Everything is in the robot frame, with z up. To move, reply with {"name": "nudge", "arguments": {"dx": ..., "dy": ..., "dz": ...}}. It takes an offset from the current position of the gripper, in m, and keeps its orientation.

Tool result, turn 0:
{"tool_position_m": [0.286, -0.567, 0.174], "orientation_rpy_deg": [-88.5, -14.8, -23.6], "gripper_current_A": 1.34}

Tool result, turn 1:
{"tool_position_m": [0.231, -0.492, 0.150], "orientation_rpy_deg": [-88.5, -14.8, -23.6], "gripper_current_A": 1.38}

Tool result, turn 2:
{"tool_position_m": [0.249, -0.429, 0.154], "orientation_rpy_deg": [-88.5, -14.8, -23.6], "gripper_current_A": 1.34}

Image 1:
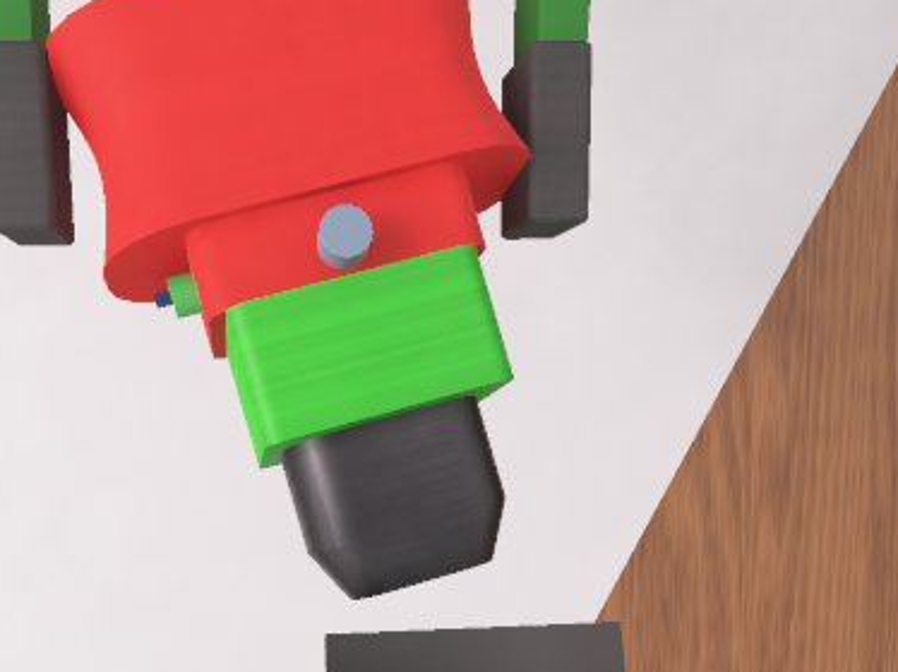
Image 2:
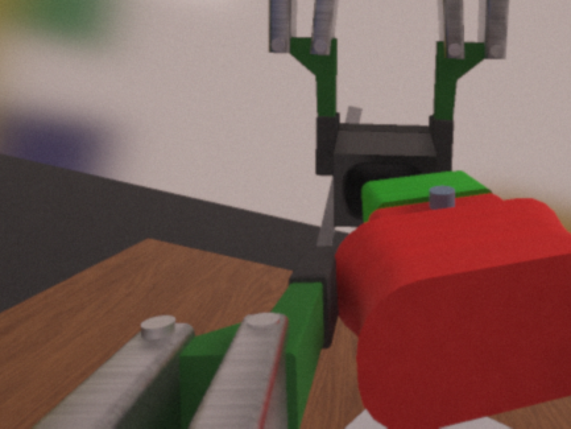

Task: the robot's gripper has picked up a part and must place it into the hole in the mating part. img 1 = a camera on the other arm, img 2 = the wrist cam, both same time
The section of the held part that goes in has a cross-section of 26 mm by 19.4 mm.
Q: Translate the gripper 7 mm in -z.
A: {"name": "nudge", "arguments": {"dx": 0.000, "dy": 0.000, "dz": -0.007}}
